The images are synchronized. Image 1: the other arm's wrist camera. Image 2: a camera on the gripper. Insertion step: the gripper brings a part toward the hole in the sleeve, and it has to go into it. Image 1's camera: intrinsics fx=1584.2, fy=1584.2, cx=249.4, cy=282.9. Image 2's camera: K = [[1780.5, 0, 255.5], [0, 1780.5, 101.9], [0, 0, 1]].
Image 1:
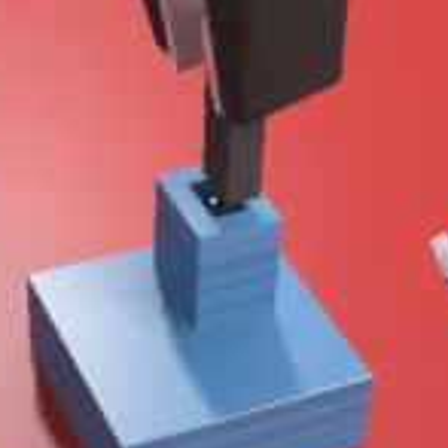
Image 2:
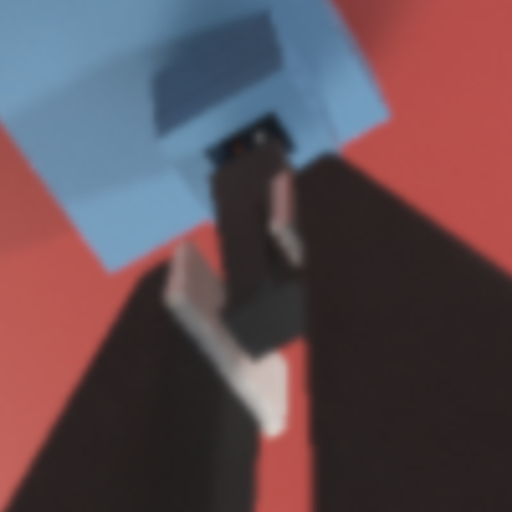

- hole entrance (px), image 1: [217, 196]
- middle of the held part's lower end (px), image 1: [230, 186]
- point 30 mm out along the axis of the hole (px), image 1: [227, 1]
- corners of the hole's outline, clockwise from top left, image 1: [187, 183], [223, 175], [248, 209], [212, 218]
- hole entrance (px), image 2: [250, 150]
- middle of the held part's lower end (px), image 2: [253, 172]
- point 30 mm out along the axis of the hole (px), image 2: [282, 300]
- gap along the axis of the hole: 2 mm
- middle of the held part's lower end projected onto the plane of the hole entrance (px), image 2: [252, 164]
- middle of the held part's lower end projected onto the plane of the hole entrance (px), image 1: [230, 197]

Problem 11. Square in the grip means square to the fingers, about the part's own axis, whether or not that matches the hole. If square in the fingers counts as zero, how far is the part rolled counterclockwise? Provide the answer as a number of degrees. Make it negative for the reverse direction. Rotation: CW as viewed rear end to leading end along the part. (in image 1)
-6

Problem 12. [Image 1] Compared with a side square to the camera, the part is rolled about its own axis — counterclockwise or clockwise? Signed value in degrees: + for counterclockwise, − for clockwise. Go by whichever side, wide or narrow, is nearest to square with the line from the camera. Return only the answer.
26

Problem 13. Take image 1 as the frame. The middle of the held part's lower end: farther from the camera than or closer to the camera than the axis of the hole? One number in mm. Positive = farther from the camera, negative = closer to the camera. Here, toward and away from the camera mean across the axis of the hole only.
0

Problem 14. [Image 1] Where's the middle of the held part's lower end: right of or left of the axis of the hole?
right

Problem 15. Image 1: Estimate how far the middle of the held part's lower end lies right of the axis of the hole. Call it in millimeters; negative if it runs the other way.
2

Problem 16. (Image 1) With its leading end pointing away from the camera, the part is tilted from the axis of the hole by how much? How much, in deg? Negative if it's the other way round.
0

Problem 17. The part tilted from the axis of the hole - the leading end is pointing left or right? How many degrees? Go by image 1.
0 degrees
